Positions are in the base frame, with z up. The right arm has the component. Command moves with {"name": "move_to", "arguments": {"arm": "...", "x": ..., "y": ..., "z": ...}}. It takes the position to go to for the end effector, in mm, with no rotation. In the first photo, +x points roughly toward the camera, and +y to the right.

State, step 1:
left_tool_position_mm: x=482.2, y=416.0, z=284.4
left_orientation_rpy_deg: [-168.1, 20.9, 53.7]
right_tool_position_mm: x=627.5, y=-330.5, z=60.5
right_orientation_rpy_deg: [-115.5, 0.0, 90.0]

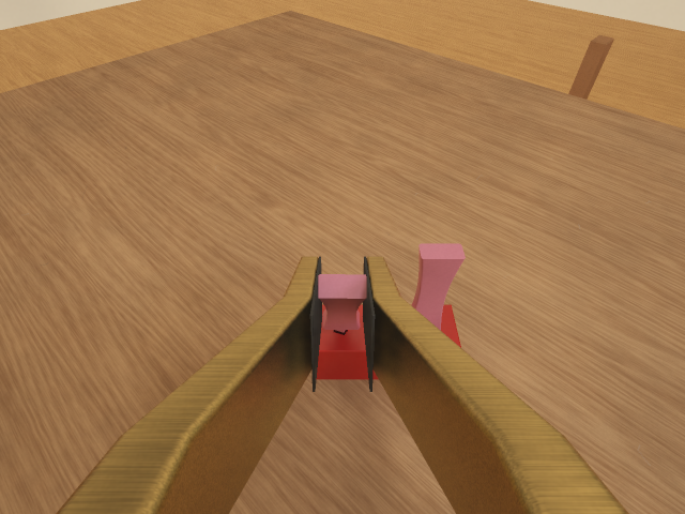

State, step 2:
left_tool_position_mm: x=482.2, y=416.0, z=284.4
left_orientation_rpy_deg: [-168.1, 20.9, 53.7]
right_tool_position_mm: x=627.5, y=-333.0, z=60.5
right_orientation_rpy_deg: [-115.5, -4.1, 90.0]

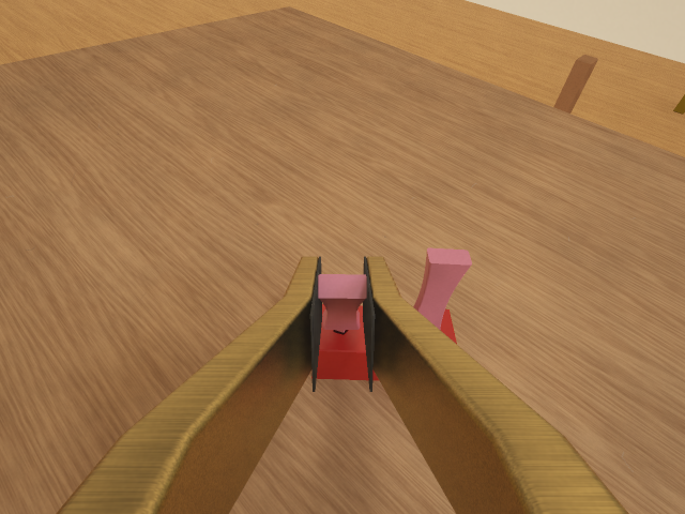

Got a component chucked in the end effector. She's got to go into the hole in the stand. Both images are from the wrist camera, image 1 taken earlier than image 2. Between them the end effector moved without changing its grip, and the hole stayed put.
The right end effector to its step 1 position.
{"name": "move_to", "arguments": {"arm": "right", "x": 627.5, "y": -330.5, "z": 60.5}}

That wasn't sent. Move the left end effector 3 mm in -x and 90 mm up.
{"name": "move_to", "arguments": {"arm": "left", "x": 479.2, "y": 416.0, "z": 374.4}}

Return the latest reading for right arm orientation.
[-115.5, -4.1, 90.0]
